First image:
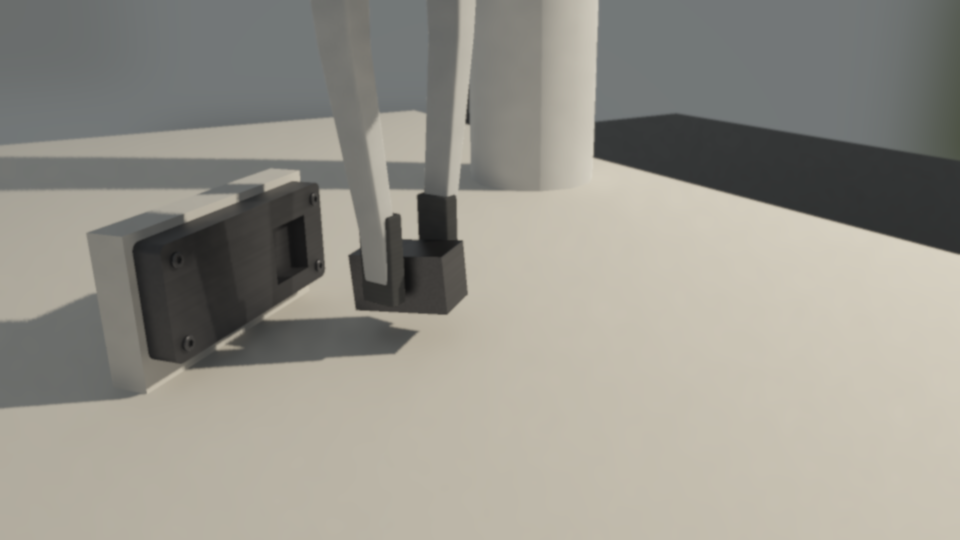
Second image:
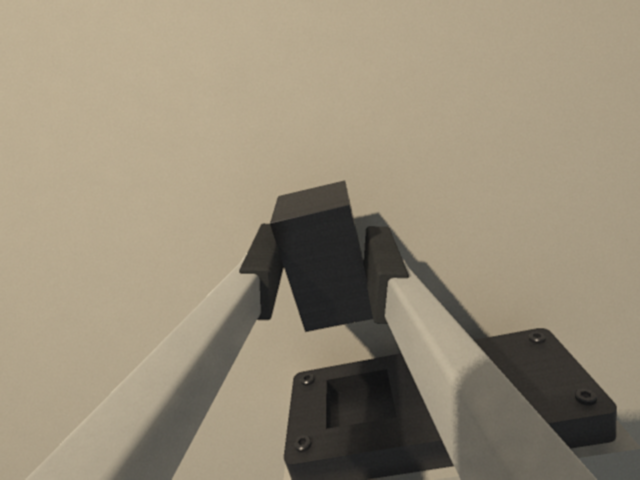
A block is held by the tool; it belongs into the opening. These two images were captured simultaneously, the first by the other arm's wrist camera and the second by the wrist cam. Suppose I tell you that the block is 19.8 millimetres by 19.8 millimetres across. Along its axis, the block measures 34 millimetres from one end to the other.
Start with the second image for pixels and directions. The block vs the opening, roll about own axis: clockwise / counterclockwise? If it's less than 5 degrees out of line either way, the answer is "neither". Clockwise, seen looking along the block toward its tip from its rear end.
neither
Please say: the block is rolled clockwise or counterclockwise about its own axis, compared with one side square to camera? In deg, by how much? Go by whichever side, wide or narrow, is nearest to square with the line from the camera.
6.5 degrees clockwise
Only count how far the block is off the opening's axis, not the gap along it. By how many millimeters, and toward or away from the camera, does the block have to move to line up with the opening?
5.9 mm toward the camera.
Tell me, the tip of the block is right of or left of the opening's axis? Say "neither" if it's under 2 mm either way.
neither
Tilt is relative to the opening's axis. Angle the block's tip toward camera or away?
toward
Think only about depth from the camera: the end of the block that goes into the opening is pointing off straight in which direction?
Away from the camera
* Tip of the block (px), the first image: (365, 273)
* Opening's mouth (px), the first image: (291, 249)
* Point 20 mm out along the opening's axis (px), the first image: (340, 254)
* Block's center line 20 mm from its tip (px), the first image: (417, 275)
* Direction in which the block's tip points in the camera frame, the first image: [-0.94, -0.03, 0.34]
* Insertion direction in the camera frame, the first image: [-0.94, -0.10, 0.32]
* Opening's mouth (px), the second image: (358, 396)
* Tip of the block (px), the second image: (338, 305)
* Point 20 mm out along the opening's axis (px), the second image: (344, 343)
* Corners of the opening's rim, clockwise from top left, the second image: (326, 380), (387, 369), (396, 417), (325, 428)
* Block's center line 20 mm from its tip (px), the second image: (322, 246)
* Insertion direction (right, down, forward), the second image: [0.24, 0.91, 0.34]
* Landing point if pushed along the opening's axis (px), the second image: (358, 383)
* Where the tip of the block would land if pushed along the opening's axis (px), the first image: (291, 265)
